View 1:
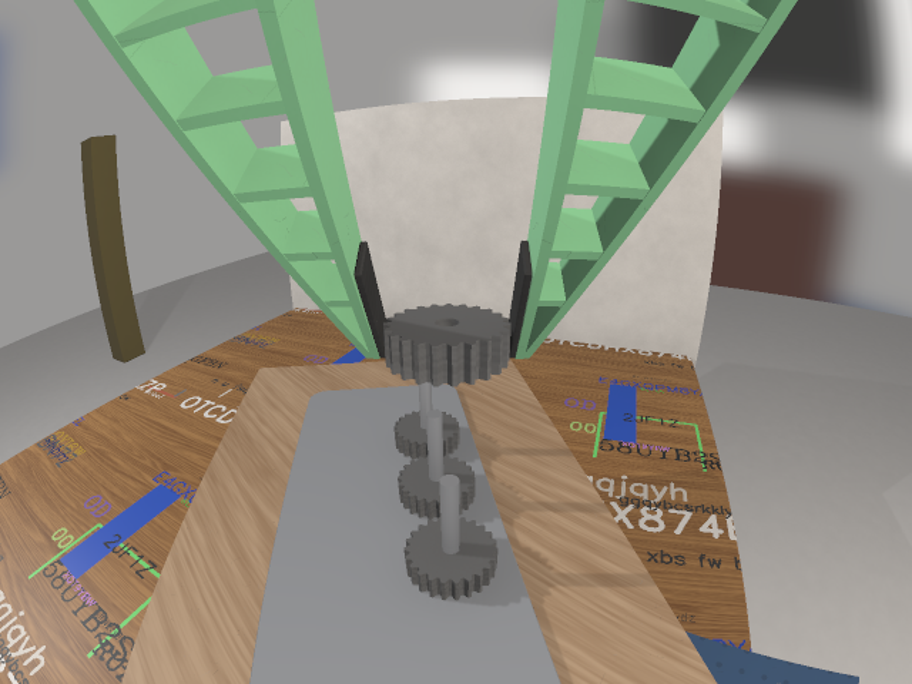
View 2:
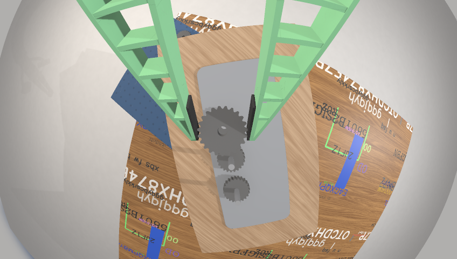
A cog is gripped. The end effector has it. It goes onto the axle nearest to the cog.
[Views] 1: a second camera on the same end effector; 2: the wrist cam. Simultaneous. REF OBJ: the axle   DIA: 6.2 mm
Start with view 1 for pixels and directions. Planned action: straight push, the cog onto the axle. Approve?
Yes. It's lined up and straight, so slide it straight on.
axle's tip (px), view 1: (449, 480)
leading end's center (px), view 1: (447, 358)
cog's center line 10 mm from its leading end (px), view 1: (446, 322)
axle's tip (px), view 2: (224, 125)
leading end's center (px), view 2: (222, 129)
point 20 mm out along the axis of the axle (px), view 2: (223, 127)
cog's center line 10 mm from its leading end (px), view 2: (222, 131)
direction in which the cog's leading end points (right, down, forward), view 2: [0.00, -0.09, 1.00]
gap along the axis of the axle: 41 mm
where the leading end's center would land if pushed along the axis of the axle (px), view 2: (224, 125)
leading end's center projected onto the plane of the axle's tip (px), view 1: (449, 480)
